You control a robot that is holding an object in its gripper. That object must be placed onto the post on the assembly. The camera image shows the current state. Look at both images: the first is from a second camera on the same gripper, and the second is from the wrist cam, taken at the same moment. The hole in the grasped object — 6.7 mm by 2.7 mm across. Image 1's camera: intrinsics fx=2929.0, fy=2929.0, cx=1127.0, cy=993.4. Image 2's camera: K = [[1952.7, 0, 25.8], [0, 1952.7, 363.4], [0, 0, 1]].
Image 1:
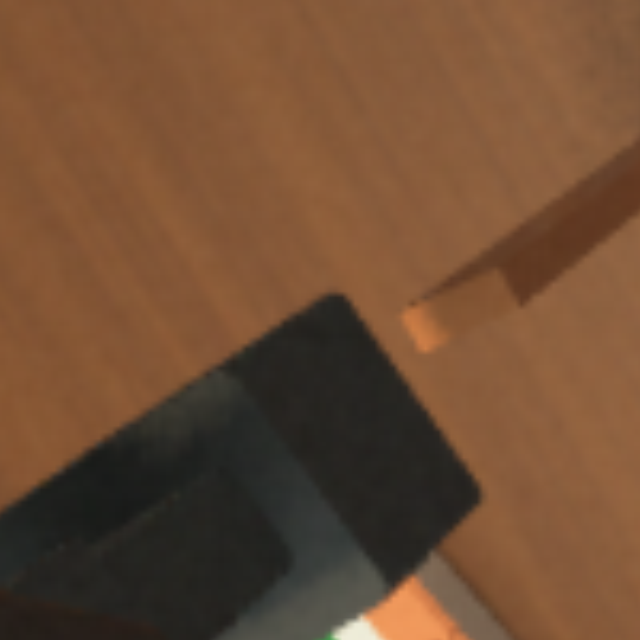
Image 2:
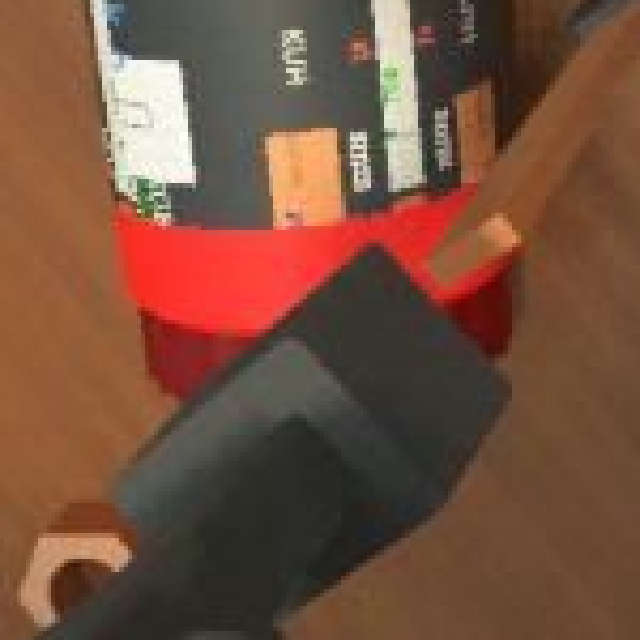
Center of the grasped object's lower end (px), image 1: (289, 473)
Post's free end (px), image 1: (459, 310)
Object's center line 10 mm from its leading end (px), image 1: (199, 548)
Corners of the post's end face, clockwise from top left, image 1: (399, 313), (498, 267), (520, 308), (421, 353)
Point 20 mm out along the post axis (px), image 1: (293, 437)
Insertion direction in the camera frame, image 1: [0.18, -0.49, 0.86]
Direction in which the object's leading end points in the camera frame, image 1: [0.12, -0.47, 0.88]
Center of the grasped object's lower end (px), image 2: (351, 388)
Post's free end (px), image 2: (471, 252)
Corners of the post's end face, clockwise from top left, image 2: (421, 263), (500, 213), (521, 241), (442, 291)
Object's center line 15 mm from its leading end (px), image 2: (248, 521)
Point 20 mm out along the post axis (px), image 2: (388, 374)
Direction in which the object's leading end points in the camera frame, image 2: [0.46, -0.41, 0.79]
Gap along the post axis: 2.3 cm
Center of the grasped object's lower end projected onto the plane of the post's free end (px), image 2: (452, 246)
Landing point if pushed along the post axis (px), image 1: (481, 322)

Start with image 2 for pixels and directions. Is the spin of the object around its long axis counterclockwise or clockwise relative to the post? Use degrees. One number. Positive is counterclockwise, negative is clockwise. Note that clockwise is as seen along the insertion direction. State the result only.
6

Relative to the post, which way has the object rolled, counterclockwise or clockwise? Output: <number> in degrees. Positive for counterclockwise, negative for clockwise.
6

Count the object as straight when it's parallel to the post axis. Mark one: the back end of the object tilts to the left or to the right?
left

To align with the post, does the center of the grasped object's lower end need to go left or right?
Right

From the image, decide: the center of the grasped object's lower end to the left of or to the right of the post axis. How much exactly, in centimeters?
0.1 cm left

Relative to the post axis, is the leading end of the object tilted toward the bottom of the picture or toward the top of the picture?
Up

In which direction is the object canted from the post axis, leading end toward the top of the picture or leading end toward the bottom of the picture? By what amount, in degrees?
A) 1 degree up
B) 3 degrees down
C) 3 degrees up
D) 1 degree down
C
